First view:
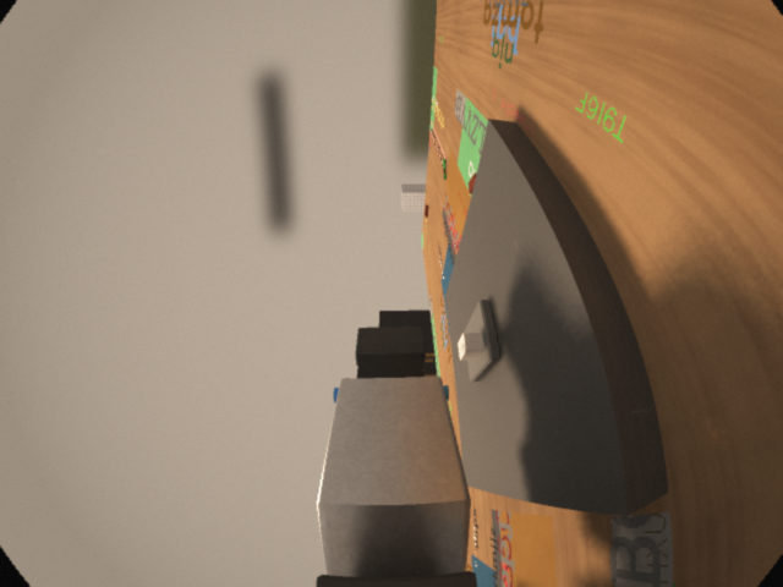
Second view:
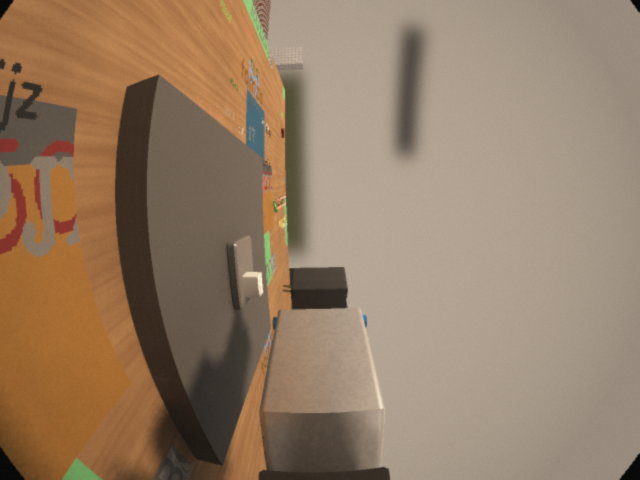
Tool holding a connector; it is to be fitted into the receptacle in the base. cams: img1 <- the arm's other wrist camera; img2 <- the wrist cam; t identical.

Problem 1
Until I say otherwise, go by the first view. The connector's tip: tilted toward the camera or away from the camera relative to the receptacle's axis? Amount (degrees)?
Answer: Hard to tell from this view: somewhere between 4 deg toward and 24 deg away. A closer look or another angle would help.
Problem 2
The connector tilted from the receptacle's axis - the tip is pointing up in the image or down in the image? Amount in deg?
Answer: Can't tell exactly from this view: probably between 18 deg up and 10 deg down. I'd look again from closer, or from another side.
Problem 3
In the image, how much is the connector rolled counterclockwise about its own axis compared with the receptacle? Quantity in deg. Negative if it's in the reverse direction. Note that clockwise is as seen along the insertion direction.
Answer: 25
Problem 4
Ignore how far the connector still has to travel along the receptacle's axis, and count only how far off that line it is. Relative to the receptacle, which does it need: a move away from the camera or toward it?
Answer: away
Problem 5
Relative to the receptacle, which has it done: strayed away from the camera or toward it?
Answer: toward
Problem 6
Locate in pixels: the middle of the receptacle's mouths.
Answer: [461, 347]
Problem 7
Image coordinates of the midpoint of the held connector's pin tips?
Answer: [433, 357]
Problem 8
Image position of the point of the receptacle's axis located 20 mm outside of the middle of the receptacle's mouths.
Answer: [418, 349]
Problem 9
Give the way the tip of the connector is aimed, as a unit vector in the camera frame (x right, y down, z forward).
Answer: [0.99, 0.06, 0.15]
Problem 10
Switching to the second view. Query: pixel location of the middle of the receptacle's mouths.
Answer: [260, 284]
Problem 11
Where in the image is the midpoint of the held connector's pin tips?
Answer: [282, 287]
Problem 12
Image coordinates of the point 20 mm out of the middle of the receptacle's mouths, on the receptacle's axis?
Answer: [296, 285]
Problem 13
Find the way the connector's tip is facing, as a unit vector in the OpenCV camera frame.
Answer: [-0.99, -0.14, -0.03]
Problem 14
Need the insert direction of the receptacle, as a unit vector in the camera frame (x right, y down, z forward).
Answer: [-1.00, 0.02, -0.02]
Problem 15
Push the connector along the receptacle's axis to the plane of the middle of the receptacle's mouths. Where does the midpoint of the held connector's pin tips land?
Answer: [258, 287]
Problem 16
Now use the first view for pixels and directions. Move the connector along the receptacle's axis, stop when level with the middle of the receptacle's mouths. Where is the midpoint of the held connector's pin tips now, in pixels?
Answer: [462, 355]
